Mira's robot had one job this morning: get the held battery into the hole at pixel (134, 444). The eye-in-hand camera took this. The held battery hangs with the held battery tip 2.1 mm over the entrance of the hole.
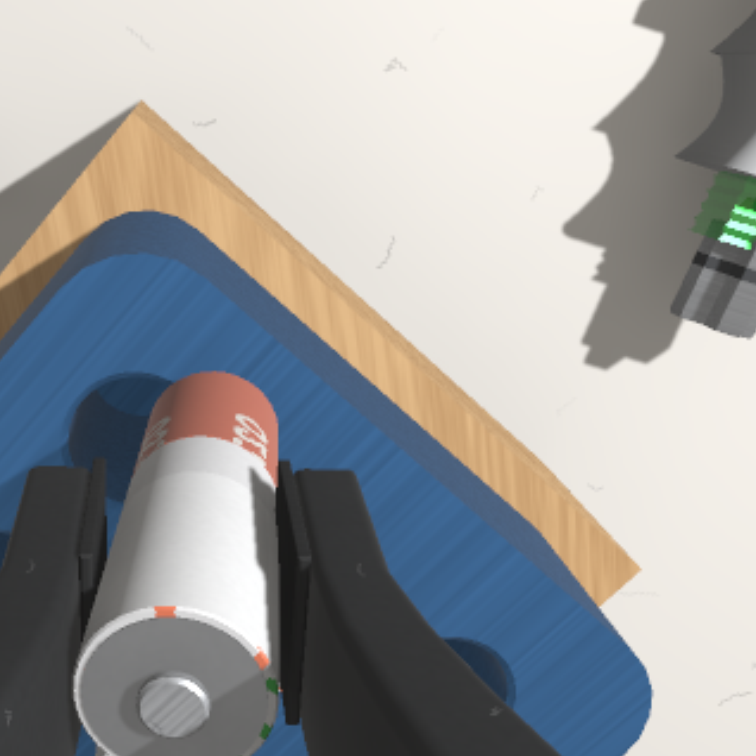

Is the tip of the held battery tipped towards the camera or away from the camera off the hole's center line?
towards
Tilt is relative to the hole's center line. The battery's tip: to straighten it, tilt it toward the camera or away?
Away, by 3°.
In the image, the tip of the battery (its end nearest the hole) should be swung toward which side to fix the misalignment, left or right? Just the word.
left
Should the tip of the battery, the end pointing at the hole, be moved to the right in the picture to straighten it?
No
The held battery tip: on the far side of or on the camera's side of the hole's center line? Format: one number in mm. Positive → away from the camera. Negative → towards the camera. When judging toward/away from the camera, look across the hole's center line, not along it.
-2.1
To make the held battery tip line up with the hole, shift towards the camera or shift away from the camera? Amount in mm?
2.1 mm away
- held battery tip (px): (213, 432)
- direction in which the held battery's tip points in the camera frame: [0.11, -0.40, 0.91]
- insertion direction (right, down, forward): [0.02, -0.35, 0.94]
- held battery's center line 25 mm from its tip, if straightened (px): (222, 521)
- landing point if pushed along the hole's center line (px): (212, 426)
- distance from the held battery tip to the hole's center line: 9.0 mm
